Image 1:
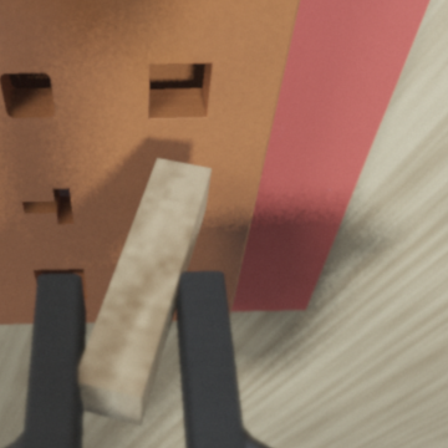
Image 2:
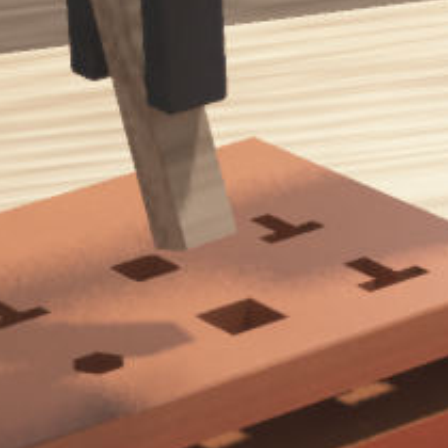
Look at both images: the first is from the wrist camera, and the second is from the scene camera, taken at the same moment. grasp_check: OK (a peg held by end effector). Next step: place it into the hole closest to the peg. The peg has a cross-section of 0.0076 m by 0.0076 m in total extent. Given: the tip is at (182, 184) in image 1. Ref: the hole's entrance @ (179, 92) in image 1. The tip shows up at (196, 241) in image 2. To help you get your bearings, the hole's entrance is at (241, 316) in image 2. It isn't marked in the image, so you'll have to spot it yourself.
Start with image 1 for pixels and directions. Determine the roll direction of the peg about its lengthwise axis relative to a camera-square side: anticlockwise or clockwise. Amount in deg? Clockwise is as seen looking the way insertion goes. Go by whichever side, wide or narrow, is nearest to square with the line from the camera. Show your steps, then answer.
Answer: Across its tip, its midline runs from (156, 178) to (208, 189)
Square to the camera, that would run from (157, 175) to (207, 192)
So it's rolled about 10° anticlockwise
Answer: Anticlockwise, 10 degrees
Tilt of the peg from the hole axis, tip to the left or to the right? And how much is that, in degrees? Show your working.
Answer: Tip at (182, 184)
30 mm back along its center line: (122, 361)
If it were straight, that would be at (198, 365)
The difference has a component of 75.1 px to the left
At about 8.58 px/mm, that's 75.1 / 8.58 = 8.8 mm
Its tail end leans asin(8.8 / 30) = 17° that way, so its tip points to the right
Answer: Right, 17 degrees
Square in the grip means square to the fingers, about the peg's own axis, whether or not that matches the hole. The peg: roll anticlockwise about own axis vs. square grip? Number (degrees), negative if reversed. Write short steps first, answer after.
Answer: Across its tip, its midline runs from (156, 178) to (208, 189)
Square in the fingers, that would run from (156, 179) to (208, 189)
So it's rolled about 0°
Answer: 0
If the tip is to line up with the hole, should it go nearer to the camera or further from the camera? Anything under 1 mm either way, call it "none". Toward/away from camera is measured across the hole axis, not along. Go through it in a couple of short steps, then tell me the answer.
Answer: Image 1: tip at (182, 184), hole at (179, 92)
Image 2: tip at (196, 241), hole at (241, 316)
Let g be the gap along the axis, d the offset away from image 1's camera, and s the offset to the right in image 1
s ≈ -0.7 mm
In image 1 it looks 12.0 mm out along the axis: 0.57 g + 0.82 d + 0.01 s = 12.0
In image 2 it looks 9.7 mm out along the axis: 0.92 g - 0.26 d - 0.29 s = 9.7
Solving: g = 12.1 mm, d = 6.2 mm
Answer: Nearer
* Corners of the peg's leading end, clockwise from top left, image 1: (157, 158), (211, 168), (206, 208), (155, 198)
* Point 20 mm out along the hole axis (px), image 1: (188, 190)
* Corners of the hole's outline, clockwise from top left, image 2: (194, 315), (249, 297), (288, 316), (233, 335)
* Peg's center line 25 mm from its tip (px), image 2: (146, 48)
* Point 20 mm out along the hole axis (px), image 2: (232, 169)
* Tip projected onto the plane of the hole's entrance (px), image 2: (201, 329)
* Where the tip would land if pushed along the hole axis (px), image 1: (177, 129)
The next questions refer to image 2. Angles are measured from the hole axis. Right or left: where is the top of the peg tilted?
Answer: left
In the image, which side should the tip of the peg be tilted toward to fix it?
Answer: Left
